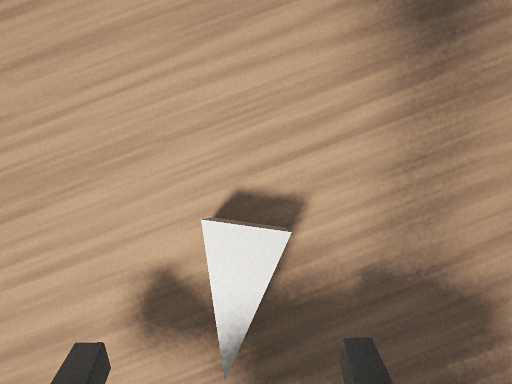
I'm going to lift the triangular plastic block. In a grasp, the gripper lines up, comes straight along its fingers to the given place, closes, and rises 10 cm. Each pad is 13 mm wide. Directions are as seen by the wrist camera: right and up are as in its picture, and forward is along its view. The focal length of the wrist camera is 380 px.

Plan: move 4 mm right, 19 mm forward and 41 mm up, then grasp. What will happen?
It's held firmly, and lifts cleanly.

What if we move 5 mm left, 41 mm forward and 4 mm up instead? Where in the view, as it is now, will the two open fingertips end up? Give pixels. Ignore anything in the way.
[133, 306] and [310, 303]
